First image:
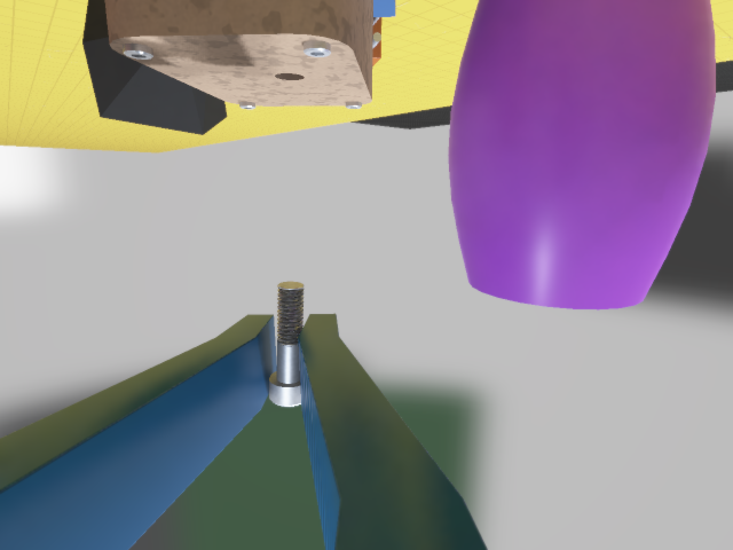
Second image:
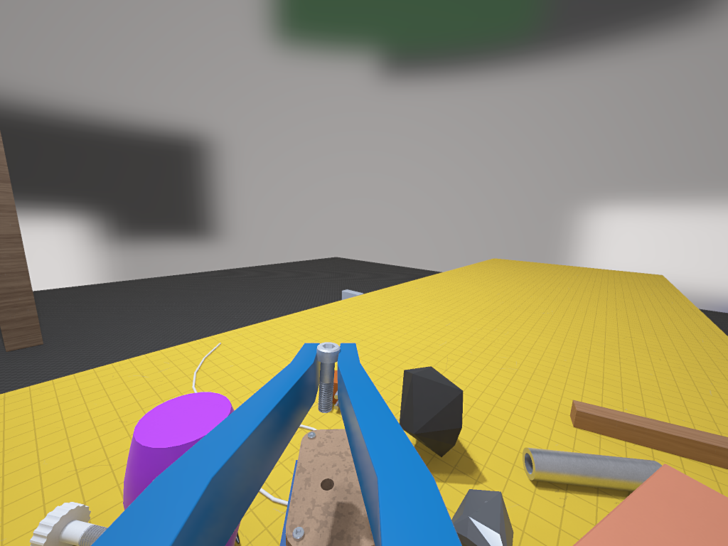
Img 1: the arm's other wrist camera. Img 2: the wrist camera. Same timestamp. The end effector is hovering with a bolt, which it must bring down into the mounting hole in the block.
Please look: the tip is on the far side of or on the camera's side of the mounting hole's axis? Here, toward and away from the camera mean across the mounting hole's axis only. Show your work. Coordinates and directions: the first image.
The first image: tip at (290, 284), mounting hole at (289, 76)
The second image: tip at (325, 409), mounting hole at (327, 484)
Let g be the gap along the axis, d the offset away from the first image's camera, and s the offset to the right in the first image
s ≈ -0.9 mm
In the first image it looks 41.9 mm out along the axis: 0.98 g + 0.21 d = 41.9
In the second image it looks 25.7 mm out along the axis: 0.69 g + 0.69 d + 0.21 s = 25.7
Solving: g = 44.2 mm, d = -6.7 mm
=> camera's side
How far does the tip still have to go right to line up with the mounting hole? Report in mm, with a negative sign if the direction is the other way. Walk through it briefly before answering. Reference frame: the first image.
Tip at (290, 284), mounting hole at (289, 76)
Gap along the axis ≈ 44.3 mm
Pushed straight in, it lands at (285, 69)
Its miss has a component of 4.3 px left
Scale that way ≈ 4.9 px/mm
Offset = 4.3 / 4.9 = 0.9 mm
=> 0.9
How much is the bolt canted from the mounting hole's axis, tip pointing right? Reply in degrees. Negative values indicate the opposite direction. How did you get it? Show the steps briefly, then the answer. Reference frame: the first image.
Tip at (290, 284)
20 mm back along its center line: (289, 367)
If it were straight, that would be at (293, 368)
The difference has a component of 3.6 px left
At about 4.37 px/mm, that's 3.6 / 4.37 = 0.8 mm
Its tail end leans asin(0.8 / 20) = 2° that way, so its tip points right
=> 2
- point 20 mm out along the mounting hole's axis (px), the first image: (291, 172)
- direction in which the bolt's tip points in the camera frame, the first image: [0.06, -0.97, -0.24]
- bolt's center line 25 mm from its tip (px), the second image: (328, 352)
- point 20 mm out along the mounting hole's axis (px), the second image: (327, 447)
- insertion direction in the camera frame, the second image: [-0.03, 0.98, 0.20]
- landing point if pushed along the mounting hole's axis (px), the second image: (324, 497)
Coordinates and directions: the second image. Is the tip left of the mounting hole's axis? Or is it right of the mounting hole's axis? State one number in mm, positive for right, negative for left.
-1.1
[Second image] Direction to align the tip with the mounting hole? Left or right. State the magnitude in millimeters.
right, 1.1 mm
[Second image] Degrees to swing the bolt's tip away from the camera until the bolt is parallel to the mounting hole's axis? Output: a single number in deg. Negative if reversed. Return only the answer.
1
